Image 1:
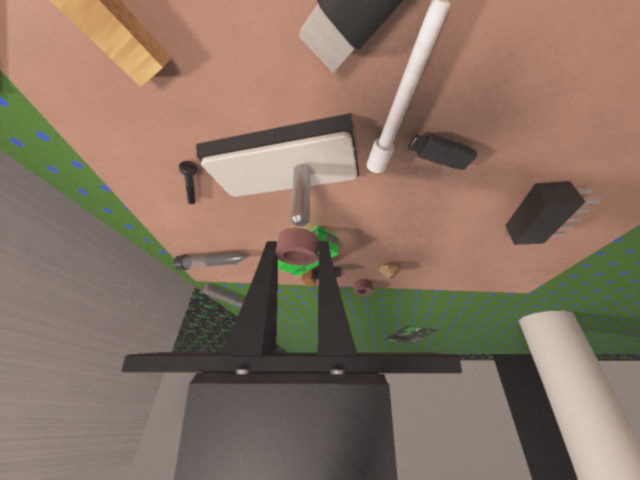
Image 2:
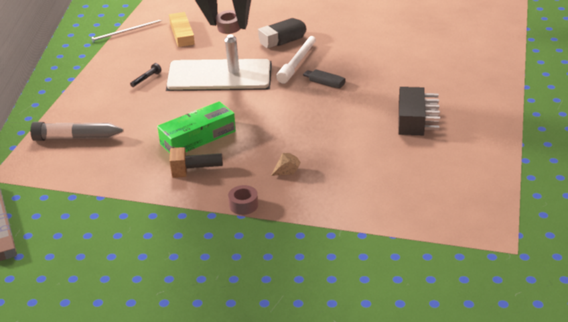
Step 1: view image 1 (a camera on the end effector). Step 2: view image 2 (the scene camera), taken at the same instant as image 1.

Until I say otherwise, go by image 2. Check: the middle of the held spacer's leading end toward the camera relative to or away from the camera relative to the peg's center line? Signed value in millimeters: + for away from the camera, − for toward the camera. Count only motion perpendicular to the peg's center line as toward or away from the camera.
1
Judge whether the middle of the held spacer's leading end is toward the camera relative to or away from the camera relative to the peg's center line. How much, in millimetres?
away, 1 mm
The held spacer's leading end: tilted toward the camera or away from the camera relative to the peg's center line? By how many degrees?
toward, 6°
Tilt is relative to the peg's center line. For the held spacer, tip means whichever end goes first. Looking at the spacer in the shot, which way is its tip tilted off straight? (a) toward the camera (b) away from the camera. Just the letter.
a
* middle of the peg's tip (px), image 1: (299,224)
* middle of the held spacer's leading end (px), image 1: (298,238)
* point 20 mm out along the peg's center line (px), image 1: (298,261)
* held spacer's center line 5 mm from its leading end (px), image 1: (297,247)
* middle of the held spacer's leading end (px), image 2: (229,27)
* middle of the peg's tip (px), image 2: (230,37)
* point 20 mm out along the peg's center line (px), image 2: (228,16)
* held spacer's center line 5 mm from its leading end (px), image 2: (229,22)
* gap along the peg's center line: 9 mm
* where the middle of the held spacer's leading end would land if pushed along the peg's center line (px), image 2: (230,36)
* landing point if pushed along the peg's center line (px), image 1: (299,222)
